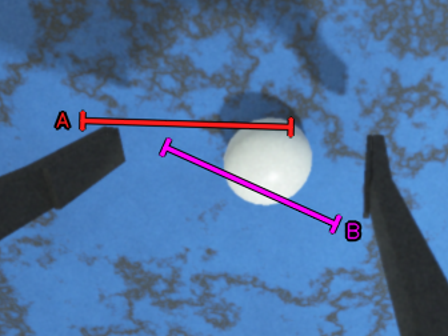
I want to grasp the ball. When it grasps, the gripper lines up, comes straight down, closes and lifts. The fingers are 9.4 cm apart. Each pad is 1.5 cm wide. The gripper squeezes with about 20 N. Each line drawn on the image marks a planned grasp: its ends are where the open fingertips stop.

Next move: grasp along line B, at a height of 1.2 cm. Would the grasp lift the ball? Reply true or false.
false
